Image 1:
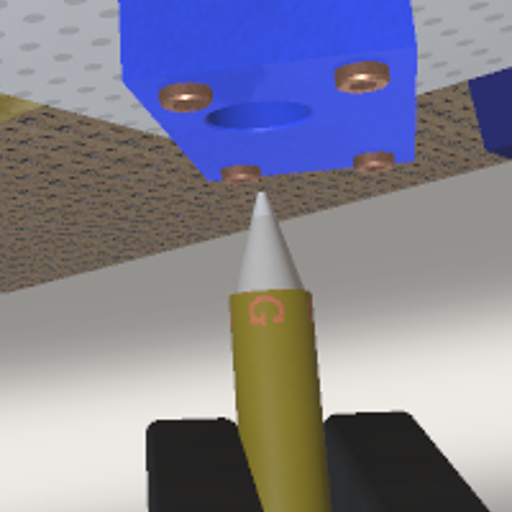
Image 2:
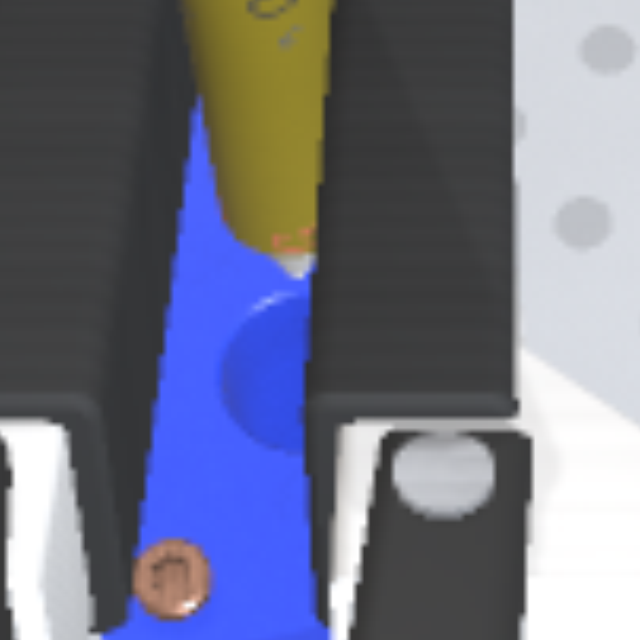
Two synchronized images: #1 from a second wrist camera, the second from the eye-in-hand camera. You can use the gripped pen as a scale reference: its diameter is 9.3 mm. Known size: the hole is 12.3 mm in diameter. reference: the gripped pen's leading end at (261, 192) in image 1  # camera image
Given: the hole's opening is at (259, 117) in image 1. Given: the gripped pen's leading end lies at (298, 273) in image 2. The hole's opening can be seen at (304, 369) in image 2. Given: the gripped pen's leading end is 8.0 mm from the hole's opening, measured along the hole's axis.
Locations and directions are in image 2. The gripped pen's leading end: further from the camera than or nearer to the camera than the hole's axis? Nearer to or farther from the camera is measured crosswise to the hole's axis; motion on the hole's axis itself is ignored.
further
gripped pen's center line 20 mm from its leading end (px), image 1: (276, 371)
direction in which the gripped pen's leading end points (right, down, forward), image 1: [-0.03, -0.94, 0.33]
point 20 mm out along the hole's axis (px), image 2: (284, 244)
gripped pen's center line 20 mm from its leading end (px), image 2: (279, 134)
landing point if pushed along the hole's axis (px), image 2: (305, 321)
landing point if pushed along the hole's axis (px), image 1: (256, 126)

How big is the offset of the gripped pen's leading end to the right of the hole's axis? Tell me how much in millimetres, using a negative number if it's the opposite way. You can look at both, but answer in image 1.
-0.4

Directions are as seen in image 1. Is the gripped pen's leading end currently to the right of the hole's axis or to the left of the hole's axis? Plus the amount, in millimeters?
left, 0.4 mm
